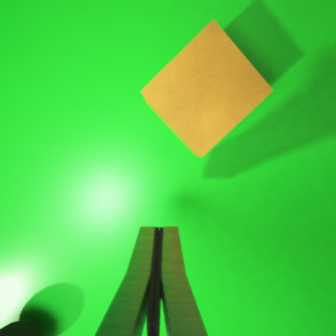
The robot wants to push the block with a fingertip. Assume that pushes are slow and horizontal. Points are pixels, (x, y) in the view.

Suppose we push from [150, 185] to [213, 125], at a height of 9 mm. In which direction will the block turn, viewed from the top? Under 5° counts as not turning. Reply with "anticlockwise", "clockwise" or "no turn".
anticlockwise
